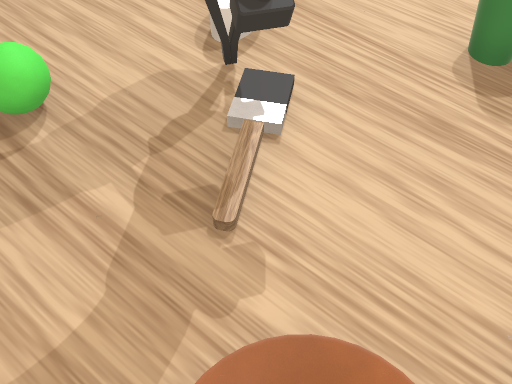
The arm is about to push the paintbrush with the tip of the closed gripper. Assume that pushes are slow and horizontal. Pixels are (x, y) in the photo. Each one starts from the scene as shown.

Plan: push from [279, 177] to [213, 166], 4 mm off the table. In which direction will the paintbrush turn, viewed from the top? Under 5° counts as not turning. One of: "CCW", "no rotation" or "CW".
CW

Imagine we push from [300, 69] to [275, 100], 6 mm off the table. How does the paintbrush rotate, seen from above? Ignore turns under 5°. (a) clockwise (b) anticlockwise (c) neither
c

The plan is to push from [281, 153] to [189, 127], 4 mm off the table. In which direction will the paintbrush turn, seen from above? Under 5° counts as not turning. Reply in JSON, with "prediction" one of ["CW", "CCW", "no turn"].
{"prediction": "CW"}

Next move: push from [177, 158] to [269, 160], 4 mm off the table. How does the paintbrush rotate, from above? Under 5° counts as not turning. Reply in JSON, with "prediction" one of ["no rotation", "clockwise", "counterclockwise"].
{"prediction": "counterclockwise"}

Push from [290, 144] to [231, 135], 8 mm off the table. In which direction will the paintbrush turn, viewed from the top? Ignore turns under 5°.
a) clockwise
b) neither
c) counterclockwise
a

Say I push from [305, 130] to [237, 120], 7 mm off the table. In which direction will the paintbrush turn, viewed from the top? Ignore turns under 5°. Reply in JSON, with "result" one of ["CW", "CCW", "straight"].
{"result": "CCW"}
